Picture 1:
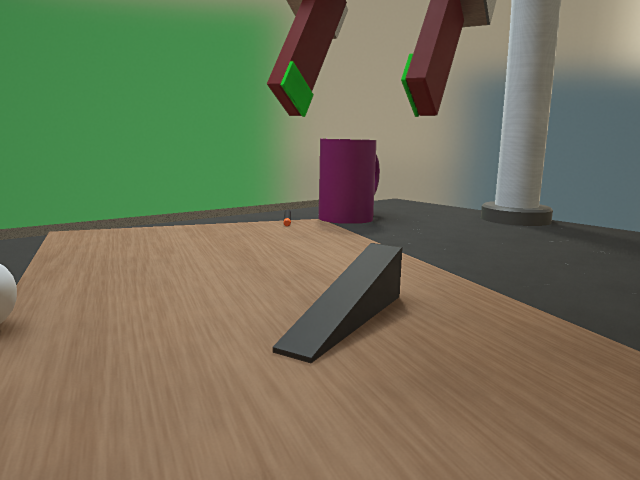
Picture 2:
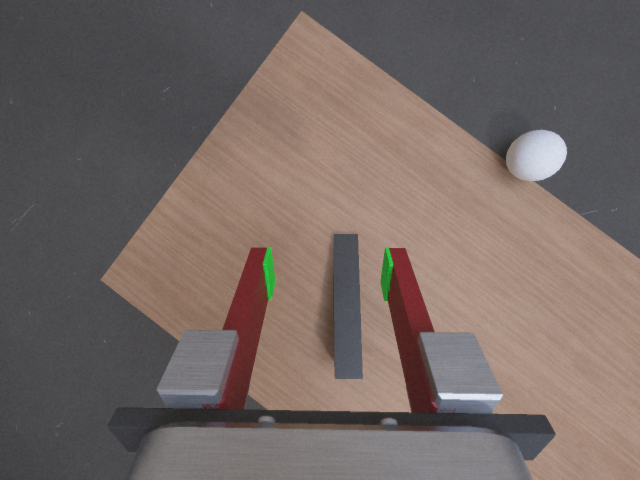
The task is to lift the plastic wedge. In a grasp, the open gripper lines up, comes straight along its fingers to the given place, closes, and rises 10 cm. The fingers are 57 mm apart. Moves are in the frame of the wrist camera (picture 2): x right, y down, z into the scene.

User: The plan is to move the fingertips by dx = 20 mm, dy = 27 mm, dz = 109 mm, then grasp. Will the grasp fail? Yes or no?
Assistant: No

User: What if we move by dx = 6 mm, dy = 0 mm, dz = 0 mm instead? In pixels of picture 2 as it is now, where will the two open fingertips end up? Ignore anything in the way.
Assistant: [285, 264] and [394, 265]

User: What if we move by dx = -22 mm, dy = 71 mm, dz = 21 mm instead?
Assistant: [241, 380] and [337, 382]
